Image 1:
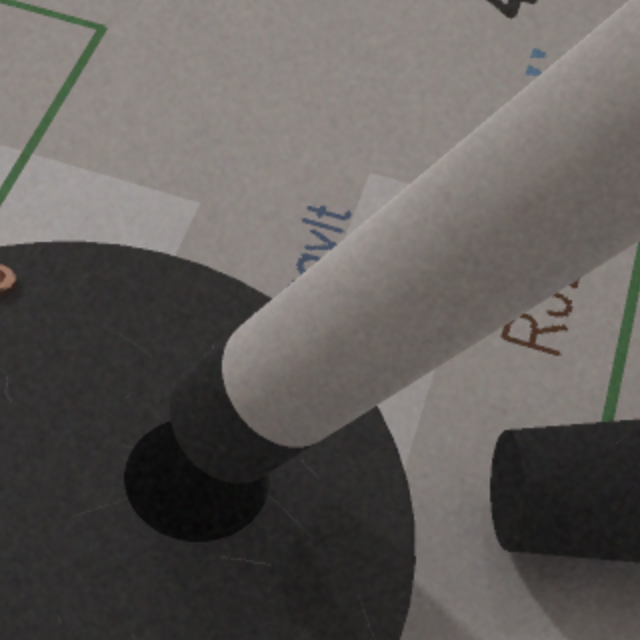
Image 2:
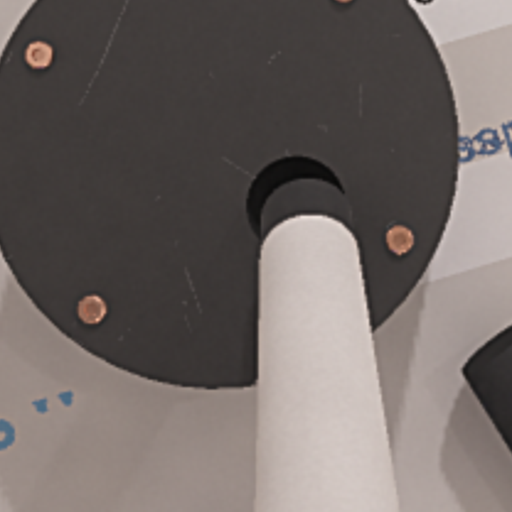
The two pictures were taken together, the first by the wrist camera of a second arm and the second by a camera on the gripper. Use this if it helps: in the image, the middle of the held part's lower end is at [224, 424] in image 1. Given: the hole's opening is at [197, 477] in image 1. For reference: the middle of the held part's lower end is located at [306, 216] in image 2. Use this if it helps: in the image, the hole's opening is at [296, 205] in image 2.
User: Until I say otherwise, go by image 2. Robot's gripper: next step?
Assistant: Tilt the held part's tail end 7° to the left and 26° toward the top of the picture, pivoting on its leading end. Move the held part 3.3 mm to the left and 1.7 mm toward the top of the picture. Then guide it straight in.
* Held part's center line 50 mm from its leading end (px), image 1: [464, 250]
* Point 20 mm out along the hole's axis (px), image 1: [202, 395]
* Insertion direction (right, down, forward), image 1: [-0.06, 0.55, 0.83]
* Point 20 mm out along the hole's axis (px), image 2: [283, 209]
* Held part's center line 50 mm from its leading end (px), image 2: [318, 386]
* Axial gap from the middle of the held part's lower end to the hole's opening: 11.0 mm
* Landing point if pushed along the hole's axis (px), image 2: [312, 213]
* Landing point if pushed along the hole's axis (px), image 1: [220, 467]
